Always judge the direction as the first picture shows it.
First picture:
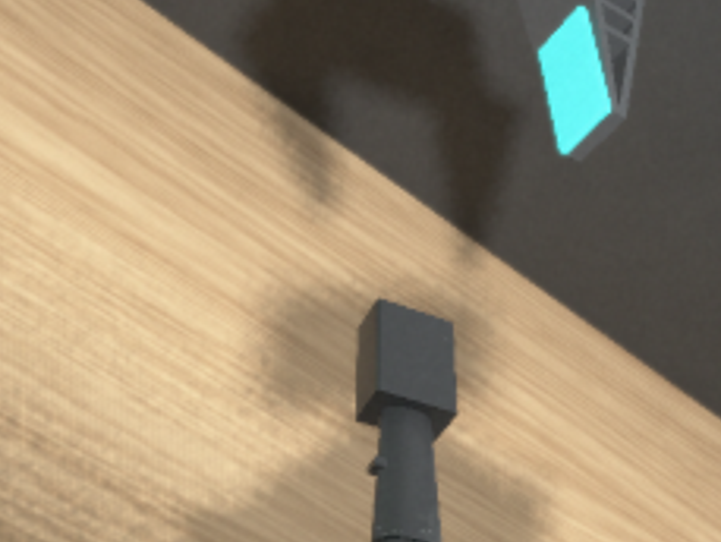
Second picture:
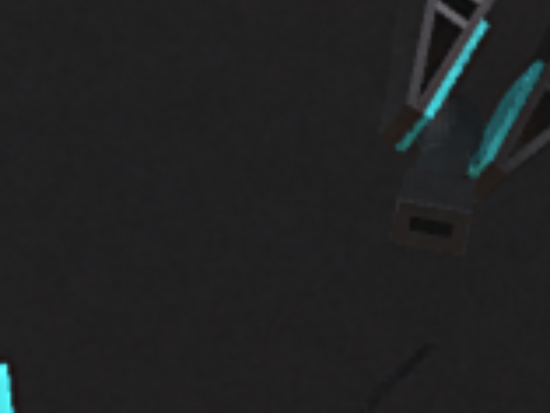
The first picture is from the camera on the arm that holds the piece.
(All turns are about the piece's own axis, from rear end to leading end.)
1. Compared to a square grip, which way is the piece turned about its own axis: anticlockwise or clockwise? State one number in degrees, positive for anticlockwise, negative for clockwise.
-26
